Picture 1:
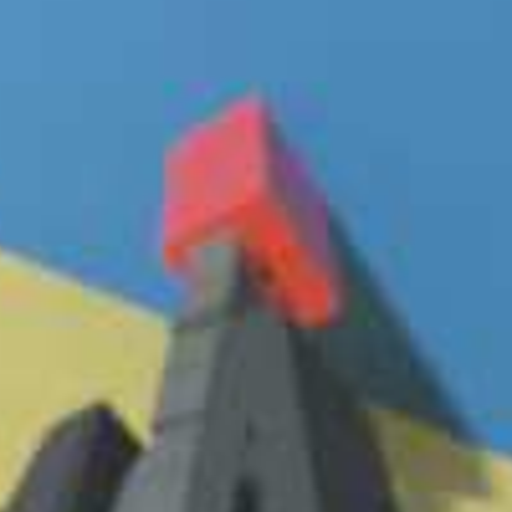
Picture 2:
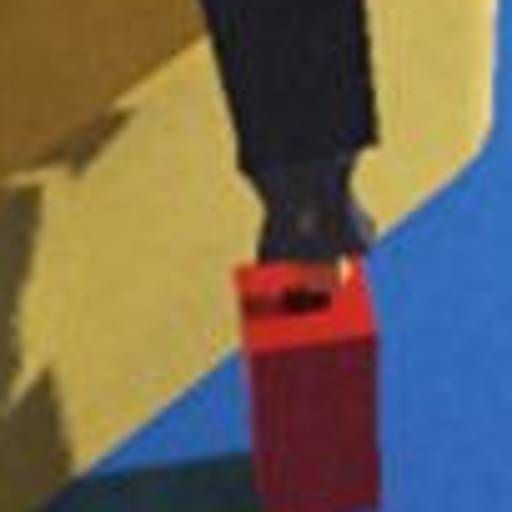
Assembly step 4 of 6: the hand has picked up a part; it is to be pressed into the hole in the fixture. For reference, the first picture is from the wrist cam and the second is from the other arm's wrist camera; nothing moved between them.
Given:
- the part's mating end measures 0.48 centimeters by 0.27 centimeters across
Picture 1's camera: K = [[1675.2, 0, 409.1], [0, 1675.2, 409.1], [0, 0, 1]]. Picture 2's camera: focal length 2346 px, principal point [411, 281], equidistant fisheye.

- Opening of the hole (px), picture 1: [252, 278]
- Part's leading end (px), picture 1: [243, 268]
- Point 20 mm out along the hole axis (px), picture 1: [255, 363]
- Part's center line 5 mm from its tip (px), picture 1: [238, 296]
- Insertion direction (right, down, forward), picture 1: [-0.10, -0.40, 0.91]
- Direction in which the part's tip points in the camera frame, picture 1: [0.00, -0.54, 0.84]
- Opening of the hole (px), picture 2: [304, 298]
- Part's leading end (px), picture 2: [324, 281]
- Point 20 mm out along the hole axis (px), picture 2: [296, 173]
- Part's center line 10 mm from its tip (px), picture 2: [309, 209]
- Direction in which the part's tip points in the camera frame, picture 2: [0.11, 0.69, 0.72]
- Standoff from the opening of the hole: 2.8 mm
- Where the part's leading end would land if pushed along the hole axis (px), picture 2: [325, 298]
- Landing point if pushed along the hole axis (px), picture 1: [242, 258]

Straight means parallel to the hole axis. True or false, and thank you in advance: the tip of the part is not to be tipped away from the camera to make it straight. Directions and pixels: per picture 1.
False

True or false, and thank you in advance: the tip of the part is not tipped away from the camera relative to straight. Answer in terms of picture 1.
True

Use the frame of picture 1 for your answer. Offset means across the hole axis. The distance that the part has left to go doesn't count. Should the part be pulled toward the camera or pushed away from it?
pushed

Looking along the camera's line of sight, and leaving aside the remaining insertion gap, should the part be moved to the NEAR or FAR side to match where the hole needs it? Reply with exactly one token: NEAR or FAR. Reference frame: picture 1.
FAR

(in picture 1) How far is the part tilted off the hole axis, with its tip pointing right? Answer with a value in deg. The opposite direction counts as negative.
5

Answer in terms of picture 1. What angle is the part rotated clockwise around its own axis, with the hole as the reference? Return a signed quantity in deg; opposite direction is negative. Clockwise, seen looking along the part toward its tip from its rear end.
10

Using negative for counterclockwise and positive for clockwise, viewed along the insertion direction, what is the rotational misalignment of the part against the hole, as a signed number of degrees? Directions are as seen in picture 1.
+10°

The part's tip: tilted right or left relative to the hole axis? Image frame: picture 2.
Right

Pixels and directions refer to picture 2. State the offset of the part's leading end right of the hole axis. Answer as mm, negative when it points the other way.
2.0

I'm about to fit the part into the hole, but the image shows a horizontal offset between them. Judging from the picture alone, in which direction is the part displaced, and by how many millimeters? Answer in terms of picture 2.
Right, 2.0 mm.
